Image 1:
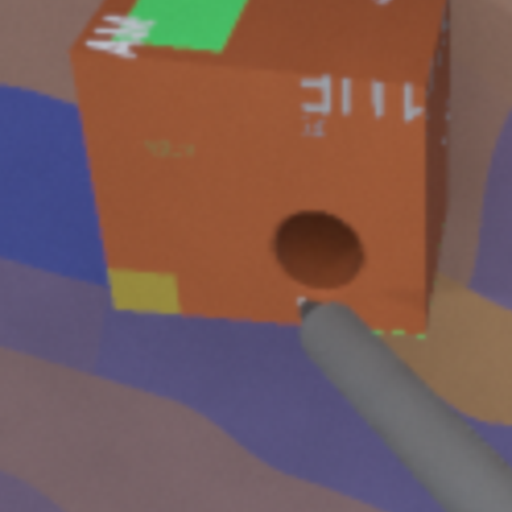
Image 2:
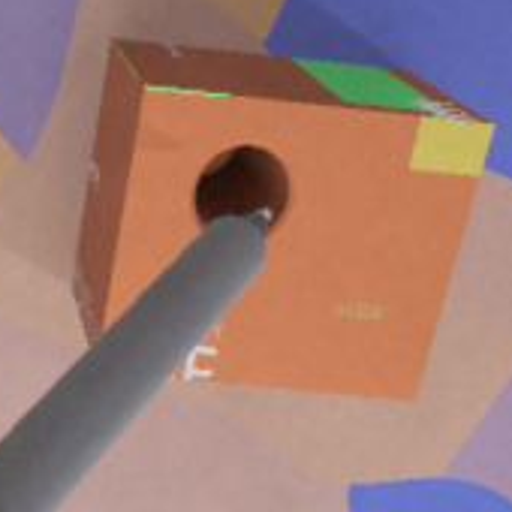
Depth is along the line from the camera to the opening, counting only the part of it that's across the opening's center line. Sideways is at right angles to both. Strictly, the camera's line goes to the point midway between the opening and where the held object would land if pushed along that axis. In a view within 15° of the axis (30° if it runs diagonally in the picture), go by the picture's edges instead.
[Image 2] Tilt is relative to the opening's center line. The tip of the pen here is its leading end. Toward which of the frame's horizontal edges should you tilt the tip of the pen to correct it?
Toward the bottom edge
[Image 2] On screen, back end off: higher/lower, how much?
Lower, 8°
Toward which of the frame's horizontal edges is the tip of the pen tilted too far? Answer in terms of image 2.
Toward the top edge
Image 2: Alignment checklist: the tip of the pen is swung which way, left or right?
right
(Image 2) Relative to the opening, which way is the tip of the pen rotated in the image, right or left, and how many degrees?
Right, 29 degrees
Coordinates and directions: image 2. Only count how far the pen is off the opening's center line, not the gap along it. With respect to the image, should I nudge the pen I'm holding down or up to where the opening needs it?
down
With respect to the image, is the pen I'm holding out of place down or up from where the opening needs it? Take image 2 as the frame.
up
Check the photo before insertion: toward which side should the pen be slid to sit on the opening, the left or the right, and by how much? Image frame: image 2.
The left, 0.8 mm
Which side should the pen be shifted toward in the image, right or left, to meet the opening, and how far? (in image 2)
Left, 0.8 mm
